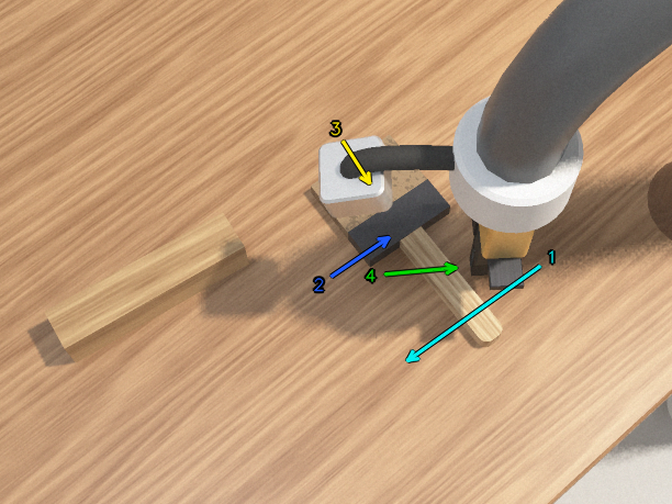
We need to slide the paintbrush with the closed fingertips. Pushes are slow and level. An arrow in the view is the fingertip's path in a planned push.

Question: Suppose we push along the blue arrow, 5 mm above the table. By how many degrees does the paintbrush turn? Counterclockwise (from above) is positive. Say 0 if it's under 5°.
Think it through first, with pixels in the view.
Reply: The push goes from [332, 276] to [388, 237].
In the view, it goes mostly right.
The center of mass is at [402, 226].
The push's line passes through the center of mass.
Pushing right, through the center of mass, slides it with almost no turn.
Answer: 0
